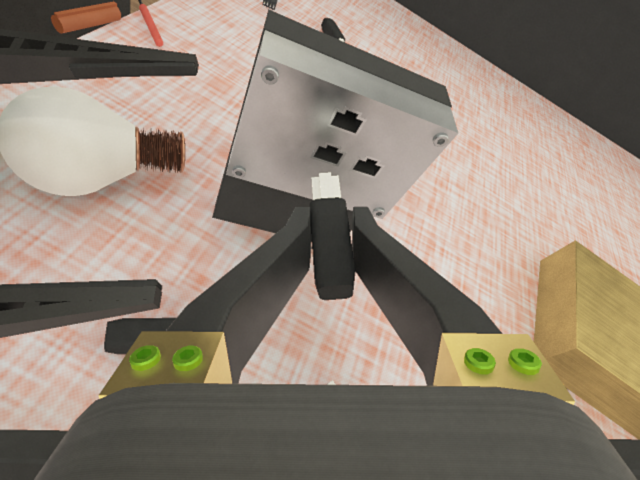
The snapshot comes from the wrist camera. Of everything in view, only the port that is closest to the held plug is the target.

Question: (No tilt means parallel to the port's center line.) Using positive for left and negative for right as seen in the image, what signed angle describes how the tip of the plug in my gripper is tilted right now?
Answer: 5°
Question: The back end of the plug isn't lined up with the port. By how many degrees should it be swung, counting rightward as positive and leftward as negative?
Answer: -5°
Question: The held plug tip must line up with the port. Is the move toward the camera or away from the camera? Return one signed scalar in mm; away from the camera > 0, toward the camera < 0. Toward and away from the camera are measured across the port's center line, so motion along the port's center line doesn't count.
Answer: -0.6
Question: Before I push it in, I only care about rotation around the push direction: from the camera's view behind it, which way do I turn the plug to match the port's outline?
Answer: Clockwise
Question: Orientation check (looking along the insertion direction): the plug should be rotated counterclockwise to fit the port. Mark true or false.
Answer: False
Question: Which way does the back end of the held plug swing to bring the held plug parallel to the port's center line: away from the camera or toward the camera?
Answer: Toward
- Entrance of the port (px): (328, 155)
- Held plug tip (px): (325, 181)
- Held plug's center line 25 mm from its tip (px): (329, 227)
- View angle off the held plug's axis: 48°
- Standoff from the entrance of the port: 16.1 mm
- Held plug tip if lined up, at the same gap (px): (328, 180)
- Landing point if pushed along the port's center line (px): (325, 156)
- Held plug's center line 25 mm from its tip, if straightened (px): (324, 226)
